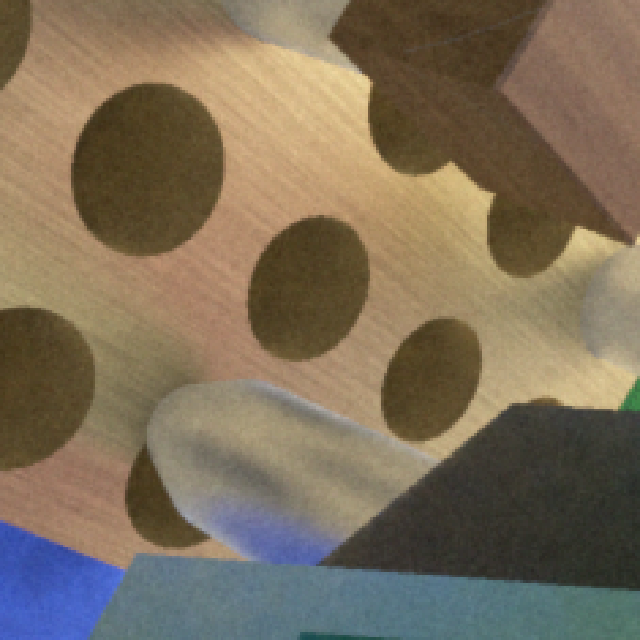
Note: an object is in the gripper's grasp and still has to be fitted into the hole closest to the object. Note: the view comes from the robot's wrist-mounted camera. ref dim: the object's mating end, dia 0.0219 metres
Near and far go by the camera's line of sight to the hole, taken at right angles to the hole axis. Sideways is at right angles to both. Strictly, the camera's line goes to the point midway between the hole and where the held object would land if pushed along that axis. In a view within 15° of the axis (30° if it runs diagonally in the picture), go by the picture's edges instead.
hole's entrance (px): [193, 480]
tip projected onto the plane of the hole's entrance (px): [187, 429]
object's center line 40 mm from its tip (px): [350, 518]
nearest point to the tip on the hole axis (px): [198, 483]
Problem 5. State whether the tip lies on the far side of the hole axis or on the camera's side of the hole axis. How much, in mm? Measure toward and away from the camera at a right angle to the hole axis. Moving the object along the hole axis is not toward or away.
camera's side, 6 mm
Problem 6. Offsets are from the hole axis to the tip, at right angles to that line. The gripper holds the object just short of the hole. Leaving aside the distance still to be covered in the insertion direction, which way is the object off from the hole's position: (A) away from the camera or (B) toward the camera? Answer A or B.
B
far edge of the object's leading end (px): [226, 456]
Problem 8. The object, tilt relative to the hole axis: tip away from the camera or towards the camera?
away
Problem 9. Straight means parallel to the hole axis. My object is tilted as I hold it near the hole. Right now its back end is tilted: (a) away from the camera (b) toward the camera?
b
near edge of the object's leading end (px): [156, 406]
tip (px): [192, 432]
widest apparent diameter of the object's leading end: 99 px
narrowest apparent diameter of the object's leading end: 85 px
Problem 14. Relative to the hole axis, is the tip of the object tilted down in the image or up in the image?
down
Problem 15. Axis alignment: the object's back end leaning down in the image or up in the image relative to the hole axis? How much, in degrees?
up, 2.8 deg
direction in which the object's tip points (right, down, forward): [-0.64, -0.31, 0.70]
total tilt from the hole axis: 8.5 deg
